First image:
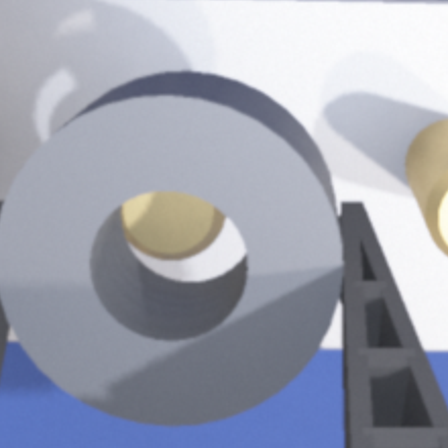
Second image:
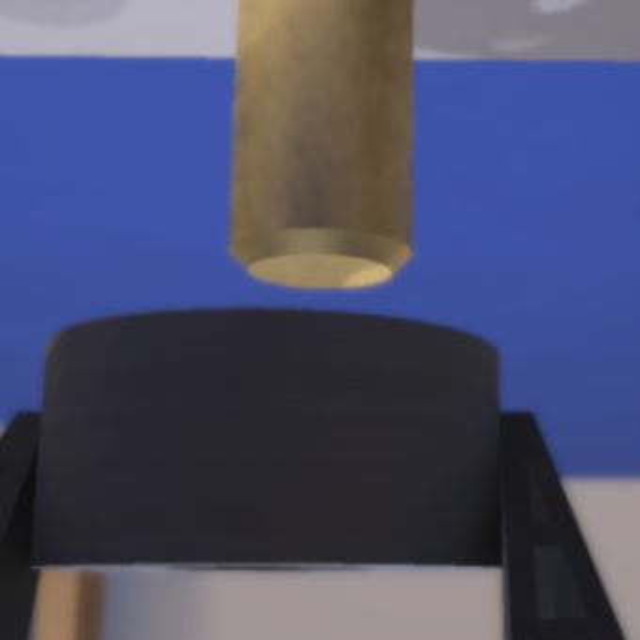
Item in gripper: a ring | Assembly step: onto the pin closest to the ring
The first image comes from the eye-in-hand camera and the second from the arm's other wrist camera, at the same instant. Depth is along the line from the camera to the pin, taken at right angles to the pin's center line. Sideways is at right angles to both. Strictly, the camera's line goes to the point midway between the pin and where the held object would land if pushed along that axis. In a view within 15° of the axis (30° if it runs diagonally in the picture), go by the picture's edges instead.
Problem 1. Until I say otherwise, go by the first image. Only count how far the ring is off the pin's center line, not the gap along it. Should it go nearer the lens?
No

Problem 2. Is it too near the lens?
Yes

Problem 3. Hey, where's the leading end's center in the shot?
(188, 217)

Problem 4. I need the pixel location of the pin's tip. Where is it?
(168, 210)

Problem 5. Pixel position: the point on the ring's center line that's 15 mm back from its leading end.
(175, 251)

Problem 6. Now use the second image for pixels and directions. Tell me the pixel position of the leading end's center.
(277, 353)

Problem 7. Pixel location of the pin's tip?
(320, 272)

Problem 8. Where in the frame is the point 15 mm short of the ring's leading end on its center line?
(273, 505)

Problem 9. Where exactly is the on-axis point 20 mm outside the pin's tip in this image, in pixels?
(315, 473)

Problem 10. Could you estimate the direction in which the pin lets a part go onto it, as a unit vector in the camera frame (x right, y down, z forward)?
[0.00, -0.98, 0.22]

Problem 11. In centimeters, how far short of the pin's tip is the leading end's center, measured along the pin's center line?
0.80 cm

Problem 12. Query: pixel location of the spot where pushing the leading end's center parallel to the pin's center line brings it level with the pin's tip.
(279, 275)

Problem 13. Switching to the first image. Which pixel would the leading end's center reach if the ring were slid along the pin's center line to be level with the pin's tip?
(195, 202)
